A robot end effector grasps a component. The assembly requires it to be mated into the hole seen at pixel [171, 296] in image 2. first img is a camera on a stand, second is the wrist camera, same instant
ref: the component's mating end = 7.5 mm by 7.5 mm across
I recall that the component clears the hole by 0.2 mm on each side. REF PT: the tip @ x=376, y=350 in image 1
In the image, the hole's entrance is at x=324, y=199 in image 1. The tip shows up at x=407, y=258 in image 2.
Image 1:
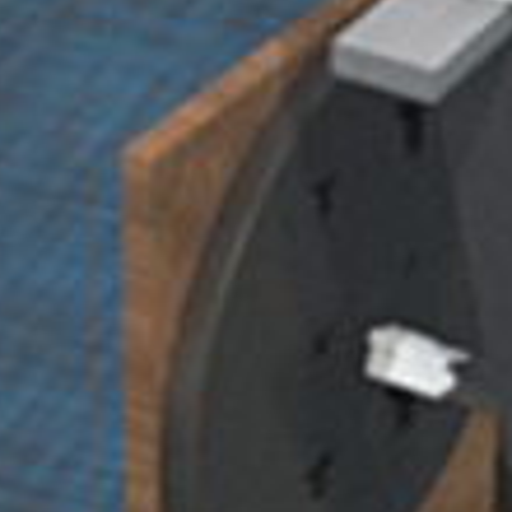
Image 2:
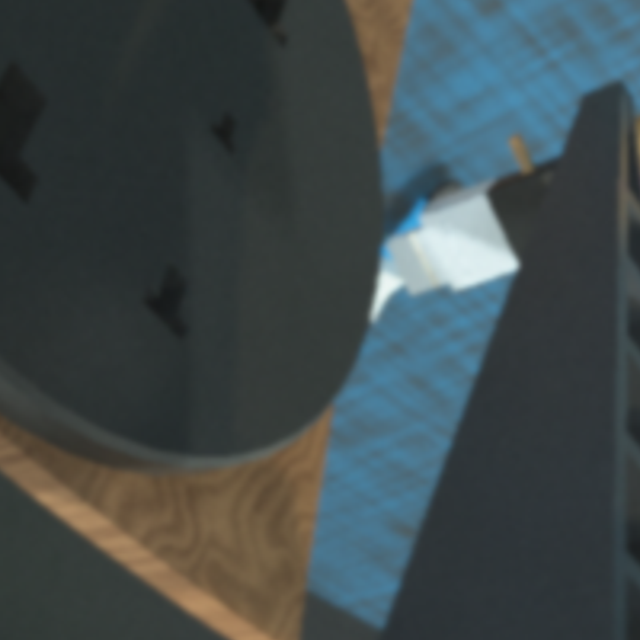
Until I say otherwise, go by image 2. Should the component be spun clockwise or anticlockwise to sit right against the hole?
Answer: anticlockwise
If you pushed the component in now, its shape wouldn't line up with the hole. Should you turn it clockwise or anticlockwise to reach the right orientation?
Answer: Turn it anticlockwise.
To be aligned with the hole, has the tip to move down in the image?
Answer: No
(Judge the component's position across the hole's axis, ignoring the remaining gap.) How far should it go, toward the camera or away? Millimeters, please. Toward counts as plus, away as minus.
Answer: +21.5 mm
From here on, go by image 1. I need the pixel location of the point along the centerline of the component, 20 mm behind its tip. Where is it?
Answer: x=481, y=386
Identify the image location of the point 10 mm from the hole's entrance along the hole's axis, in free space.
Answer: x=373, y=216
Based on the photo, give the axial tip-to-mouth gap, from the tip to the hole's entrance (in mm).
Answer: 21.6 mm
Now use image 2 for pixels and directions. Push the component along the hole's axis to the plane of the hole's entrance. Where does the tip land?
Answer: x=272, y=300
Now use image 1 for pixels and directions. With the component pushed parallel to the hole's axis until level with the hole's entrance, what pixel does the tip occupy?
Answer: x=269, y=310
